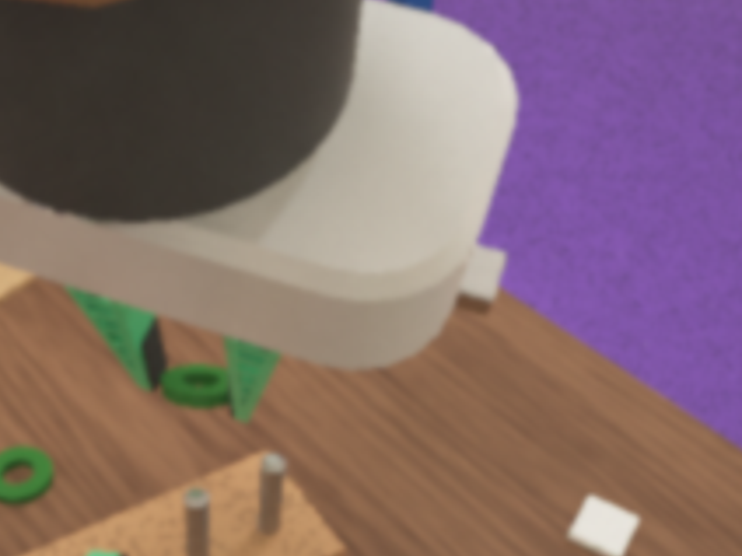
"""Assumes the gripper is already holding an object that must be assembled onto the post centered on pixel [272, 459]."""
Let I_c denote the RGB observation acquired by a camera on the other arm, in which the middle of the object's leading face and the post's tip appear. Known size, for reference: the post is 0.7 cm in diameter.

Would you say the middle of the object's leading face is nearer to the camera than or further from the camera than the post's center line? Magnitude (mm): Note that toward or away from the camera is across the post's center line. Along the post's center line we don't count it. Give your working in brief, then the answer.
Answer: Bottom at [200, 393], post at [272, 459]
Gap along the axis ≈ 10.0 mm
Pushed straight on, it lands at [201, 418]
Its miss has a component of 40.4 px further from the camera
Scale that way ≈ 2.64 px/mm
Offset = 40.4 / 2.64 = 15.3 mm
So: 15.3 mm further

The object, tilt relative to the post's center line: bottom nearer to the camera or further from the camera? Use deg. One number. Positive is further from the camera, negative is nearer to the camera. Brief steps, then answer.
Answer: If it were straight, the object would be seen about 46° from end-on
It's seen about 66° from end-on
Its rear end leans 66 - 46 = 20° further from the camera, so its bottom points nearer to the camera
So: -20

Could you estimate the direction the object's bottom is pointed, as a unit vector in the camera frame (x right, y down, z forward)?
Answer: [-0.06, 0.90, 0.43]

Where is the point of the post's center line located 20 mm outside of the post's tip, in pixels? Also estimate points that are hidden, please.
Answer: [275, 407]

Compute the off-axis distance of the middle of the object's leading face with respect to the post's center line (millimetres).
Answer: 25.2
